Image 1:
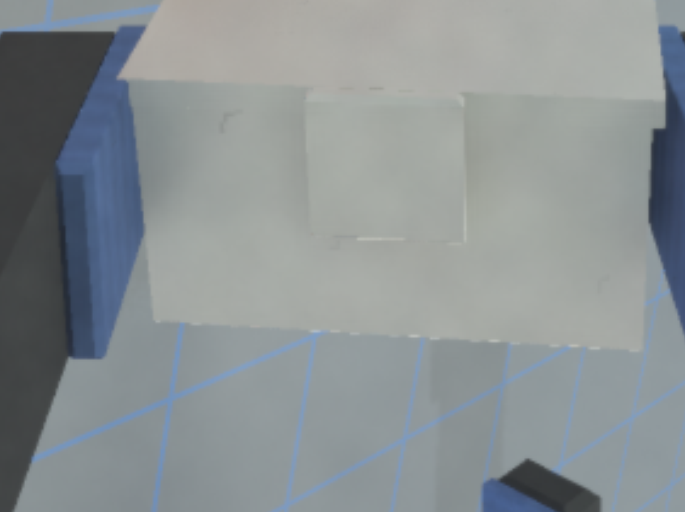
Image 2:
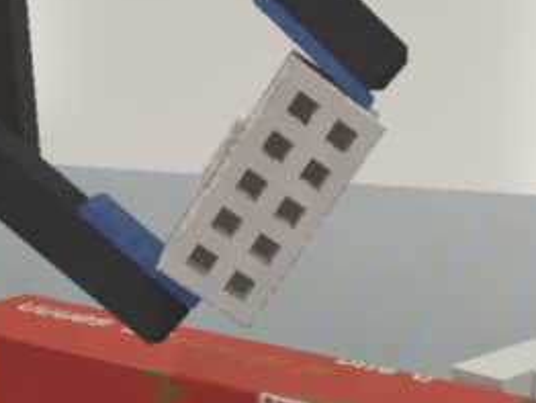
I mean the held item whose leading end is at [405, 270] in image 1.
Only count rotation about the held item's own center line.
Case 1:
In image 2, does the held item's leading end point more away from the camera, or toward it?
Toward
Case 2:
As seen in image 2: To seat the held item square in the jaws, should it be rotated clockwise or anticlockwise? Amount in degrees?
Clockwise, 7°
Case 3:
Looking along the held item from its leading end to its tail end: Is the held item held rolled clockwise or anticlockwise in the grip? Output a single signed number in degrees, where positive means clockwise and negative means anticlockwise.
-7
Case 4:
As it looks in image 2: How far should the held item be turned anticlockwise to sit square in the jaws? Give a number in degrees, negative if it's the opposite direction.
-7
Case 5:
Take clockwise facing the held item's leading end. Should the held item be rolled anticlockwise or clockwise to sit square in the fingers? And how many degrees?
Clockwise, 7°
